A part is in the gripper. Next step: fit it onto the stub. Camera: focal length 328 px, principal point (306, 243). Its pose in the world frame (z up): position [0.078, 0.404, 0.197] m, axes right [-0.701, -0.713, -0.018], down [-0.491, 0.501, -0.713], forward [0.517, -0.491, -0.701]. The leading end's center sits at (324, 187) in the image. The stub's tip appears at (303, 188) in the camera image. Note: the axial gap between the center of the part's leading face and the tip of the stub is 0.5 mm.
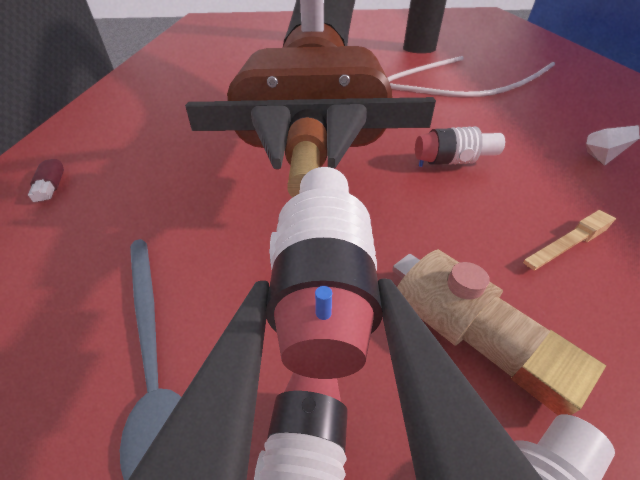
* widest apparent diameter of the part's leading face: 48 px
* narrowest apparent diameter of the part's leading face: 40 px
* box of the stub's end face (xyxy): [287, 174, 318, 201]
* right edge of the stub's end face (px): (318, 188)
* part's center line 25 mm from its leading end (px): (323, 235)
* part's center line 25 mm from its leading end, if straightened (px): (324, 232)
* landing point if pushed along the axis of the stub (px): (324, 186)
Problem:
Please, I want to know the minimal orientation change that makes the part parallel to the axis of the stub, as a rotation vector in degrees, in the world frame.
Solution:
[2, 2, 0]
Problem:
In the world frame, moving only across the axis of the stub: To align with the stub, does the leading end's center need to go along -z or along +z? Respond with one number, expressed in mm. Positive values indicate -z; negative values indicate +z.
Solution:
0.6
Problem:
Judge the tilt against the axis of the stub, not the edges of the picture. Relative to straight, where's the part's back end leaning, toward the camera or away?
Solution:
It's leaning away from the camera.
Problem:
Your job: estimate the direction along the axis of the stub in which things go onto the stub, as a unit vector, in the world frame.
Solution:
[0.68, -0.73, -0.06]
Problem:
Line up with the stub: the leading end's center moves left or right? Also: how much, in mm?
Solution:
7.5 mm left
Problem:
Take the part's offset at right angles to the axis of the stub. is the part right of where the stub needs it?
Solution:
yes
